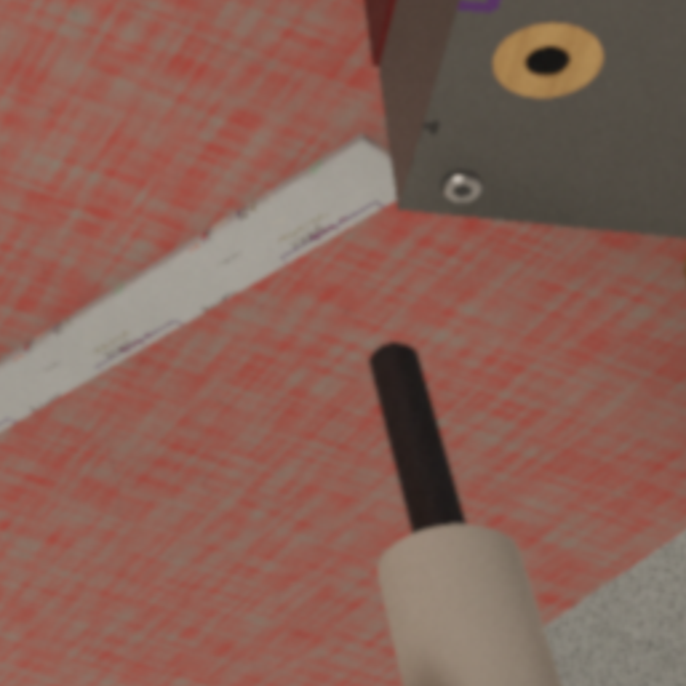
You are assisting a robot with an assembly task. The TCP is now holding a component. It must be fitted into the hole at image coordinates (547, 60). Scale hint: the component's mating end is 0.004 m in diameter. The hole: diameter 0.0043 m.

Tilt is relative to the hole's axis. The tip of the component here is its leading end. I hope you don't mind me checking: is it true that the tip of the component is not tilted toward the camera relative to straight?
Yes
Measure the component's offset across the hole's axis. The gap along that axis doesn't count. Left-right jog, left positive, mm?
-17.6 mm
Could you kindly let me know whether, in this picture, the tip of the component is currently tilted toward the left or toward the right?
The tip is tilted toward the left.
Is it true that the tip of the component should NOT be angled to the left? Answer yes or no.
yes
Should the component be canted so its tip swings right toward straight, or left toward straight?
Right
